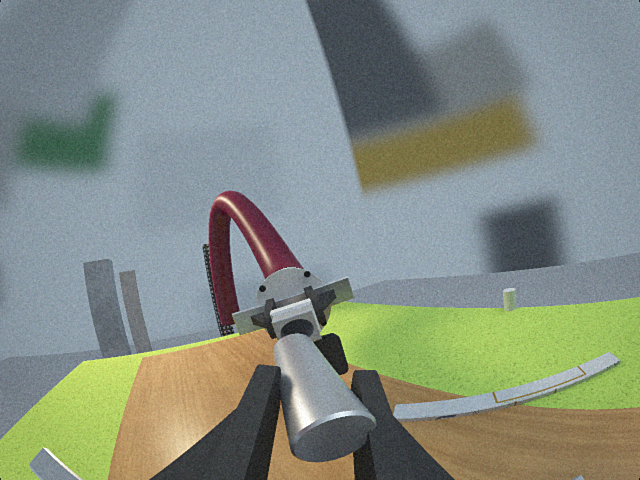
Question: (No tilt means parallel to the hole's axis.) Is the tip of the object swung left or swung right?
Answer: It's swung left.

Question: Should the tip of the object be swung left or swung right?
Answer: It should be swung right.

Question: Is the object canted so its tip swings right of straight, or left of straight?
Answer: Left

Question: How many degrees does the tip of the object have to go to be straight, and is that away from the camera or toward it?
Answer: 2°, toward the camera

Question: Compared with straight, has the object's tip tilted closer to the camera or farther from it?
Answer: Farther from the camera.

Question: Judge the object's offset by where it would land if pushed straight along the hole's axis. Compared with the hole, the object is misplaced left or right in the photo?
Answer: Left

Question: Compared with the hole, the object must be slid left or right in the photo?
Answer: Right

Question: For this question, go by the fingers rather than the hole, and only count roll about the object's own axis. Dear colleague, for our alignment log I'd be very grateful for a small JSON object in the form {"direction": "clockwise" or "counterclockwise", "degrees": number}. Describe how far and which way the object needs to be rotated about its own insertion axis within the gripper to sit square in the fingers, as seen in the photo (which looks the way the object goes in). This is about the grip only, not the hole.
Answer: {"direction": "clockwise", "degrees": 20}

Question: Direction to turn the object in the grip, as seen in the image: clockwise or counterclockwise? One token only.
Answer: clockwise

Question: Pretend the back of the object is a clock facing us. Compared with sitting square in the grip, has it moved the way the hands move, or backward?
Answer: It has moved backward, 20°.
